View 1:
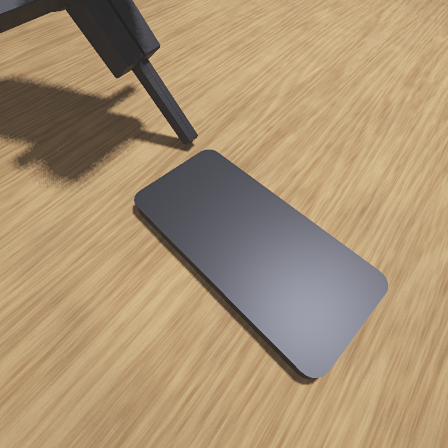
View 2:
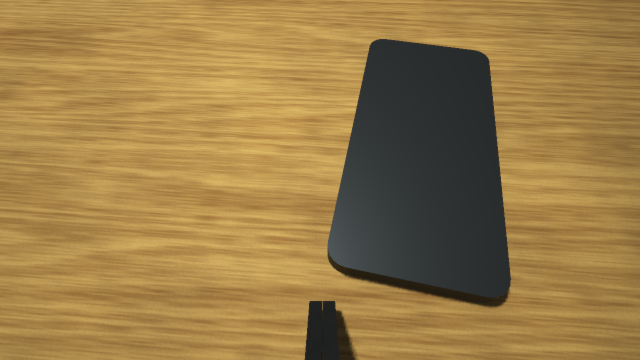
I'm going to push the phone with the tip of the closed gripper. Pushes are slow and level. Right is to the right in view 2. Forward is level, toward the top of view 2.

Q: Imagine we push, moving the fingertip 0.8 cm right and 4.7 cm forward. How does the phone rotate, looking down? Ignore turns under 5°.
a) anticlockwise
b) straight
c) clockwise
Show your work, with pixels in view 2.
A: The push goes from (322, 311) to (339, 202).
In view 2, it goes mostly up.
The center of mass is at (421, 140).
The push's line passes left of the center of mass.
Pushing up, left of the center of mass, turns it clockwise.
Answer: c
